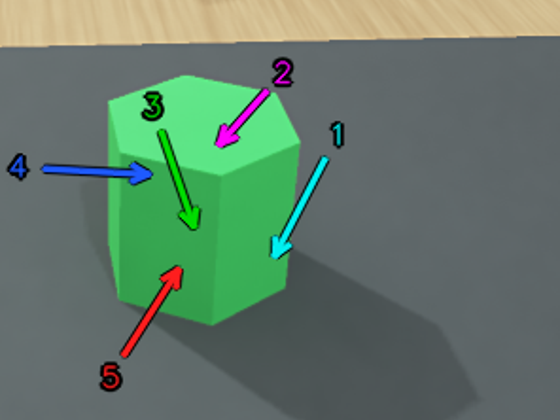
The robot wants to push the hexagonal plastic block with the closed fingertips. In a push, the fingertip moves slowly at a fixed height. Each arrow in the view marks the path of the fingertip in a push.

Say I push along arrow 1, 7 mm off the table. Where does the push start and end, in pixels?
From (324, 159) to (275, 255)

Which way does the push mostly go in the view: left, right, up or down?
down

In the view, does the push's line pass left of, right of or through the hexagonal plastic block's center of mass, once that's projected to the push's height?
Right of it

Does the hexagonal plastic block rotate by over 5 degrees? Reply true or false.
true
